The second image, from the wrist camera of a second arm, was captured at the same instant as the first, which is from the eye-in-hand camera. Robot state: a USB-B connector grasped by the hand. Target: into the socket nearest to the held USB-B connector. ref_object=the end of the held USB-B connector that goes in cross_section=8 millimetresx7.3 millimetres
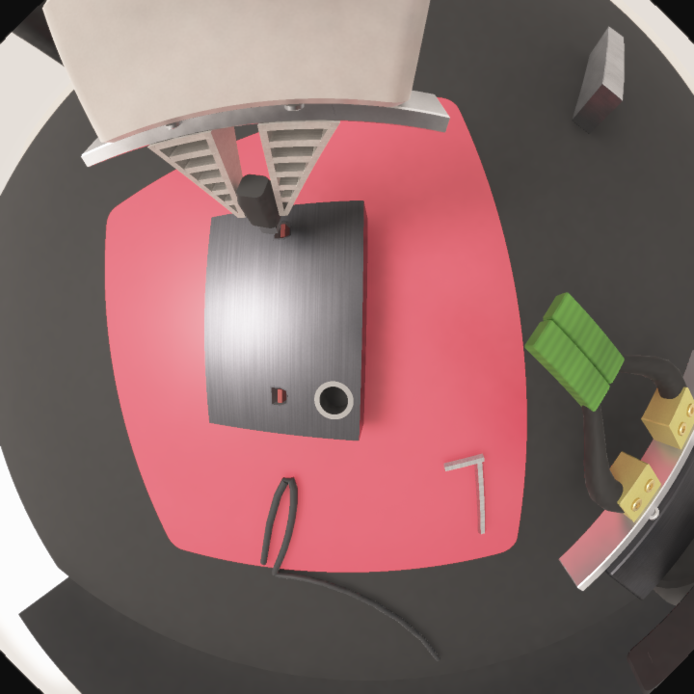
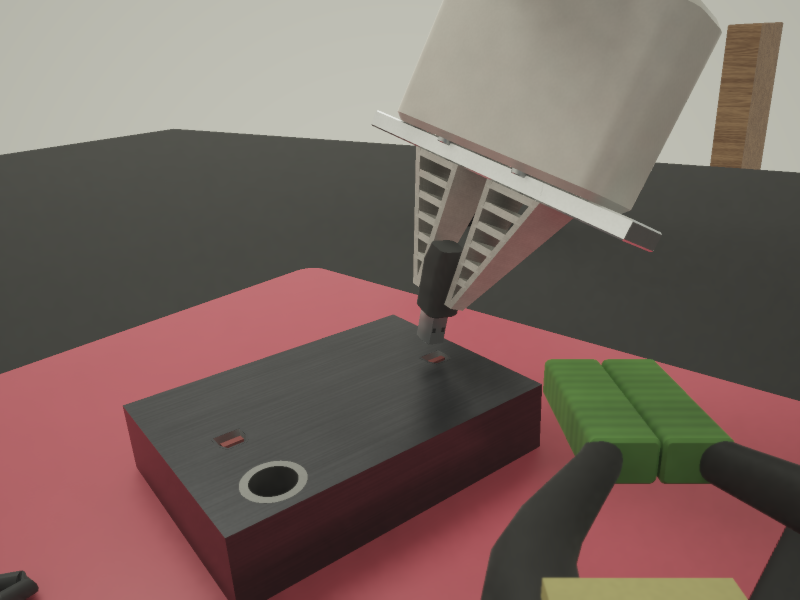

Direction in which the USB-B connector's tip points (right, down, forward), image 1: [-0.05, 0.00, 1.00]
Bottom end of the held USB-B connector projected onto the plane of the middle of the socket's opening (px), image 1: (277, 230)
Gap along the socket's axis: 6 mm
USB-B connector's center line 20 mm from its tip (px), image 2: (440, 288)
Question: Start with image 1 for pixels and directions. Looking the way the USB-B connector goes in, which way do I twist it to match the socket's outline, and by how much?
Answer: Counterclockwise, 12.3°
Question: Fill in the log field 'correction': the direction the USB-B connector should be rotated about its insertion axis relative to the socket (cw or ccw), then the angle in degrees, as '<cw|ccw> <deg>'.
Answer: ccw 12.3
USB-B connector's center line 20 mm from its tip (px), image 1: (262, 206)
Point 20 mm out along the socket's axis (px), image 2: (434, 304)
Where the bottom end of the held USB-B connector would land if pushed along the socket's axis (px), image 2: (431, 355)
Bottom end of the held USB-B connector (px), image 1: (272, 226)
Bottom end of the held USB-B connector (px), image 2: (431, 338)
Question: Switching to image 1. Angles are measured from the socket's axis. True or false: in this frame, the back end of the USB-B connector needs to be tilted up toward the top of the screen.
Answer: False
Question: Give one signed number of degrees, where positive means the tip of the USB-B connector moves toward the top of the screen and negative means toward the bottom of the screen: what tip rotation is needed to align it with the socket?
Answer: 4.4
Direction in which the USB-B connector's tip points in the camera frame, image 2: [-0.14, 0.88, 0.46]
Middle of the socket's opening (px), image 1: (282, 229)
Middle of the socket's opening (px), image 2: (436, 357)
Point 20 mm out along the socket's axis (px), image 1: (264, 215)
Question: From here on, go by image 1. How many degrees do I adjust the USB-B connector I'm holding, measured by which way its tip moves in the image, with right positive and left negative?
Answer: 10.9°
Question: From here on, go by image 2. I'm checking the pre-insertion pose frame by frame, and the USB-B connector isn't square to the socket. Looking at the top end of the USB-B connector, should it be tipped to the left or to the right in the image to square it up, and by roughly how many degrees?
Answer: To the left, about 10.5°
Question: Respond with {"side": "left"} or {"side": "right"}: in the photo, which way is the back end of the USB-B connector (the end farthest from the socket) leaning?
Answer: {"side": "right"}
